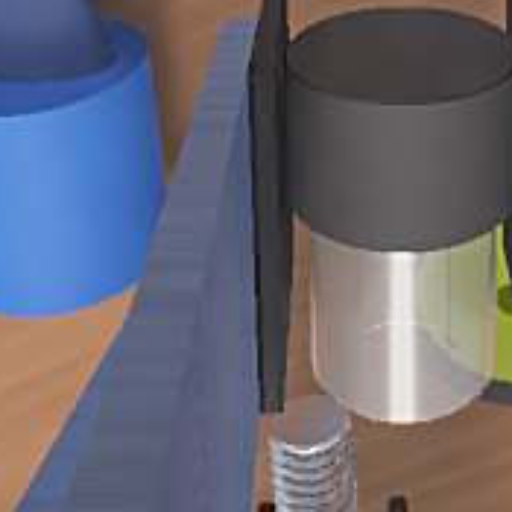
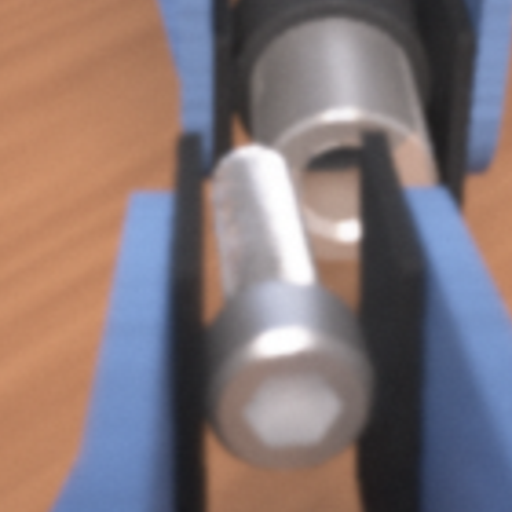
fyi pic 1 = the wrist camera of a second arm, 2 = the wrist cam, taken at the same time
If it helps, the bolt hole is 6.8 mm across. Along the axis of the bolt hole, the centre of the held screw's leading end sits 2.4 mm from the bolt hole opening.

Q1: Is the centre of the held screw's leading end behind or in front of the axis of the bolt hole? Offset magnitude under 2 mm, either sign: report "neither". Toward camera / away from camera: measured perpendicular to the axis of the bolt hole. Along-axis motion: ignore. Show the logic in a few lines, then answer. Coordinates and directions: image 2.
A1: Image 2: leading end at (253, 183), bolt hole at (346, 191)
Image 1: leading end at (309, 419), bolt hole at (403, 360)
Let g be the gap along the axis, d the offset away from image 2's camera, and s the offset to the right in image 2
s ≈ -6.5 mm
In image 2 it looks -1.4 mm out along the axis: 0.59 g + 0.81 d + 0.04 s = -1.4
In image 1 it looks 3.7 mm out along the axis: 0.8 g - 0.61 d + 0.03 s = 3.7
Solving: g = 2.4 mm, d = -3.2 mm
Final answer: In front
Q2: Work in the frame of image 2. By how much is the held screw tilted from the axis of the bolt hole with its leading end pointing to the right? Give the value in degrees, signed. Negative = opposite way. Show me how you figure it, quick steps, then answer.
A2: Leading end at (253, 183)
20 mm back along its center line: (285, 370)
If it were straight, that would be at (263, 391)
The difference has a component of 24.8 px to the right
At about 17.8 px/mm, that's 24.8 / 17.8 = 1.4 mm
Its back end leans asin(1.4 / 20) = 4° that way, so its leading end points to the left
Final answer: -4
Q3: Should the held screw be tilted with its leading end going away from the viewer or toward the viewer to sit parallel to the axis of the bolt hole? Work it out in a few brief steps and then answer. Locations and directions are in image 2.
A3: If it were straight, the held screw would be seen about 35° from end-on
It's seen about 32° from end-on
Its back end leans 35 - 32 = 3° toward the viewer, so its leading end points away from the viewer
Final answer: Toward
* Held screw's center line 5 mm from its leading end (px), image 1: (314, 484)
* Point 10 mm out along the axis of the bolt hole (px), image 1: (403, 480)
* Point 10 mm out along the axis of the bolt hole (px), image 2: (359, 281)
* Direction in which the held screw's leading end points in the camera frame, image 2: [-0.12, -0.36, 0.93]
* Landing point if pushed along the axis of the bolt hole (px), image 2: (252, 162)
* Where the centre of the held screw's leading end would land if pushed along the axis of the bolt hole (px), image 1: (308, 389)
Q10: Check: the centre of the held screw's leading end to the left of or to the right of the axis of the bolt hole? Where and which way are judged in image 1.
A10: Left
